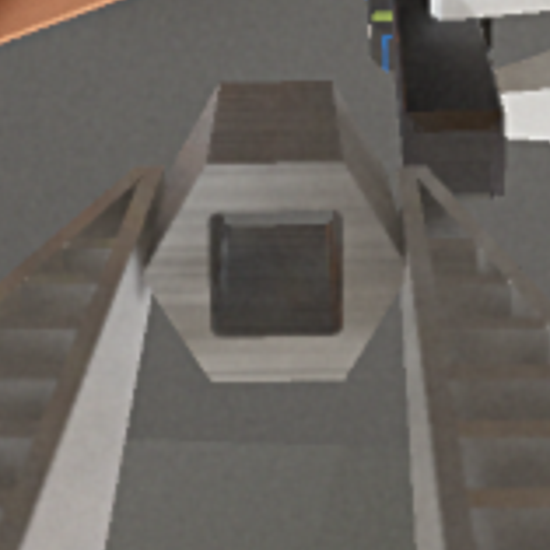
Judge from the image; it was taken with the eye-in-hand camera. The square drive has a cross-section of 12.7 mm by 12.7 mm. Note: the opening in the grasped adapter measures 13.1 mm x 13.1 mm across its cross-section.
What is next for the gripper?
Tilt the grasped adapter's tail end 3 degrees to the left and 8 degrees further from the camera, pivoting on its leading end. Shift the grasped adapter 21.9 mm to the right and 3.9 mm further from the camera. Then guide it straight on.

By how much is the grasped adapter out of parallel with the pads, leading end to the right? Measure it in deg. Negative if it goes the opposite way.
-2
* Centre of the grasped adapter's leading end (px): [277, 173]
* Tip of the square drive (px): [456, 163]
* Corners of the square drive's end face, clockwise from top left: [414, 126], [499, 124], [497, 199], [415, 201]
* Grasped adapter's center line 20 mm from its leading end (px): [276, 232]
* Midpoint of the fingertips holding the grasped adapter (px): [281, 189]
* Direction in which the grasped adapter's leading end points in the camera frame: [-0.04, -0.27, 0.96]
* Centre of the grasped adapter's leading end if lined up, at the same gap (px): [462, 194]
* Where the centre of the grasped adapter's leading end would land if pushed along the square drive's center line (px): [280, 142]
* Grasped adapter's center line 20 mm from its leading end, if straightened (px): [269, 255]
